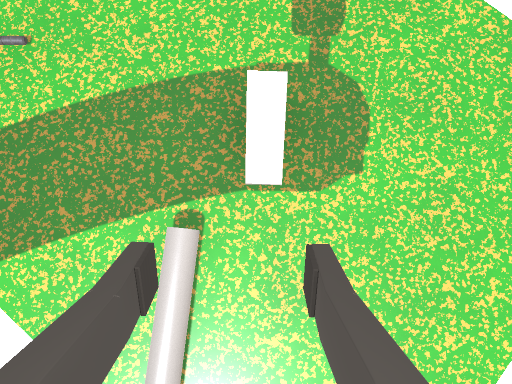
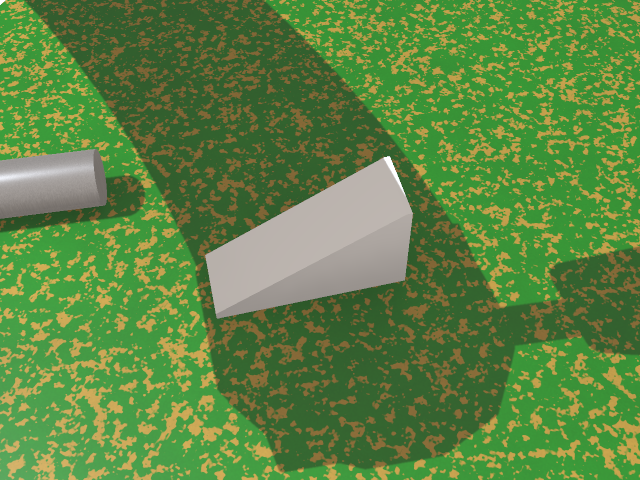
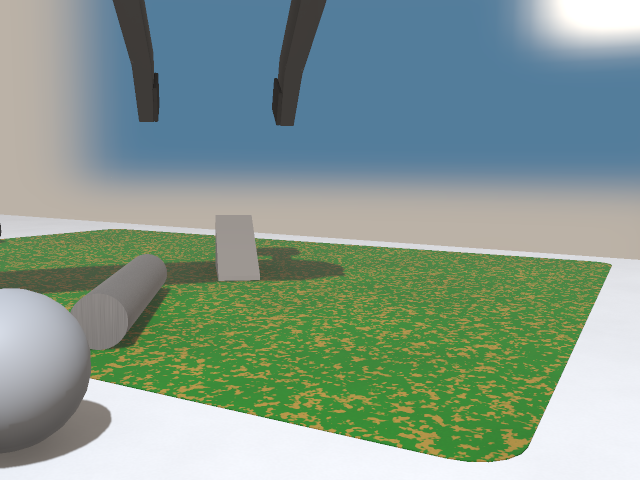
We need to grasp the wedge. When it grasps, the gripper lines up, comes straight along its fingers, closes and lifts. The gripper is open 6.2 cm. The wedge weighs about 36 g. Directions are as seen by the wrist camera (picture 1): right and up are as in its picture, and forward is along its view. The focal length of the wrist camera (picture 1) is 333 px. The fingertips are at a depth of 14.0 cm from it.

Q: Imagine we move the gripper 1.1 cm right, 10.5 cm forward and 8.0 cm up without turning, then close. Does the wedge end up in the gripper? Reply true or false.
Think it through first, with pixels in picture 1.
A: Open fingertips: [214, 124] and [298, 125]
Their height above the table: 0.9 cm
Way in: clear.
The fingers overlap it by 1.5 cm from their tips.
Width at the pads: 2.6 cm
Once gripped, the pads press on it head-on.
Weight: about 36 g
Center of mass: [265, 120]
The pads can hold that.
Answer: true

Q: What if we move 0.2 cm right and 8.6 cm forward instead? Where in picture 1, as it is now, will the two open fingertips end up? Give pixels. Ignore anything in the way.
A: [197, 236] and [288, 237]

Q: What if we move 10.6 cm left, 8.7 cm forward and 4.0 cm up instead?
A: [39, 177] and [130, 178]

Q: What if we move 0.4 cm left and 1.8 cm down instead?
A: [146, 307] and [294, 308]

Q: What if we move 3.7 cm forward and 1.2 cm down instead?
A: [177, 271] and [294, 272]

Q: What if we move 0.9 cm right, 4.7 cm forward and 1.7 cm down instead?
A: [197, 276] and [308, 277]

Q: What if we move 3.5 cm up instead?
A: [156, 180] and [304, 182]

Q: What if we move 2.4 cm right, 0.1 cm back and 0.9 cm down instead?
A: [212, 287] and [361, 289]
